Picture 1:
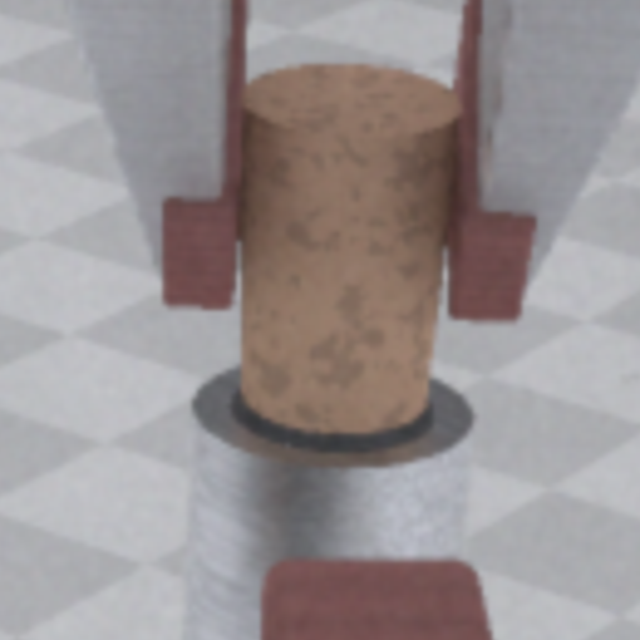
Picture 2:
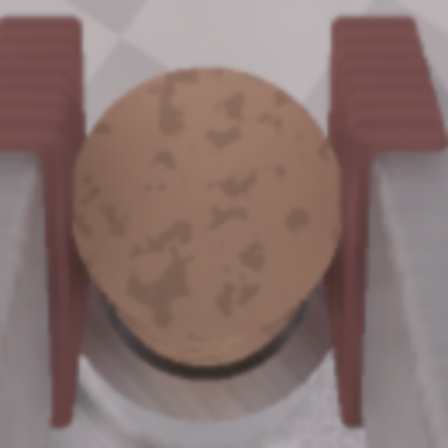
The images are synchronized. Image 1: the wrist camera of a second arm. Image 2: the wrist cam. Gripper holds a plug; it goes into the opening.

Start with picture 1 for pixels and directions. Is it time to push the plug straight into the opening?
Yes. It's lined up and straight, so slide it straight in.
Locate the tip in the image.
[334, 396]
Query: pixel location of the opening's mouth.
[333, 410]
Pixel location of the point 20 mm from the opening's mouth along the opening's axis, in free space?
[346, 163]
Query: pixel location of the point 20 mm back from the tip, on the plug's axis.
[348, 148]
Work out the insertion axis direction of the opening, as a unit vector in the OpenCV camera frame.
[-0.02, 0.92, 0.39]
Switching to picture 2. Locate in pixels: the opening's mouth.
[205, 271]
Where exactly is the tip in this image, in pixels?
[205, 267]
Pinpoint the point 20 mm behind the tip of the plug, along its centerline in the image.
[206, 211]
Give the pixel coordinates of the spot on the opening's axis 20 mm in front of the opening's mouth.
[205, 217]
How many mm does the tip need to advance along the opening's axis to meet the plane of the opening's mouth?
1 mm
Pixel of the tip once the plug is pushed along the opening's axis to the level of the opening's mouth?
[205, 269]
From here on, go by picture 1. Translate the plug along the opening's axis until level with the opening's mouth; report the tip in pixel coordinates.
[333, 409]
